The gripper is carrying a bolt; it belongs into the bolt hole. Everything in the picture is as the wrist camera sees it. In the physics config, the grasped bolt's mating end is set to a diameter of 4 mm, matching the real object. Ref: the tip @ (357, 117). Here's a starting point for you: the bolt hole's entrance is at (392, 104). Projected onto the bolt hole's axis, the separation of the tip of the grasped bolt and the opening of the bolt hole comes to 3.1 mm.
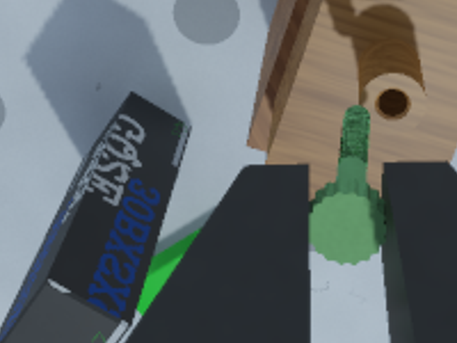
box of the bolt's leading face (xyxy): [343, 104, 370, 129]
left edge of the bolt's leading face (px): (343, 117)
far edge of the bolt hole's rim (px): (393, 117)
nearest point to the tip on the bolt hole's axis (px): (393, 115)
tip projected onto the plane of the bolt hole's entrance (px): (356, 106)
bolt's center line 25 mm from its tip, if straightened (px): (359, 222)
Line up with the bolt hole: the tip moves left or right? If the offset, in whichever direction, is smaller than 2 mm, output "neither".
right
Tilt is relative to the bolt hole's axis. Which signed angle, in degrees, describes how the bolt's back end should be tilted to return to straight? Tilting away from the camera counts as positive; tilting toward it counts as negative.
+3°
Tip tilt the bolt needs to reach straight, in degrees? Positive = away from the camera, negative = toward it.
-3°
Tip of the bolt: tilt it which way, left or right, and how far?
3° to the left
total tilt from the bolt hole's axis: 4°
